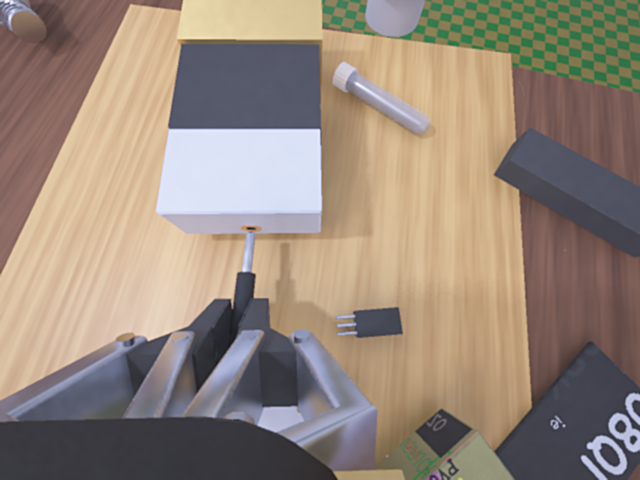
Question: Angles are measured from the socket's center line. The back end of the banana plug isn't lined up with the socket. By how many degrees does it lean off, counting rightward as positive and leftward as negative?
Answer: -3.0°
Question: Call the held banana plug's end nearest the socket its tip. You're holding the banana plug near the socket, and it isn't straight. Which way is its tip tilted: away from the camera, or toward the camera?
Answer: away
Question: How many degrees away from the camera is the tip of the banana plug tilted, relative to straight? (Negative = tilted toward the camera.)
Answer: 4.7°
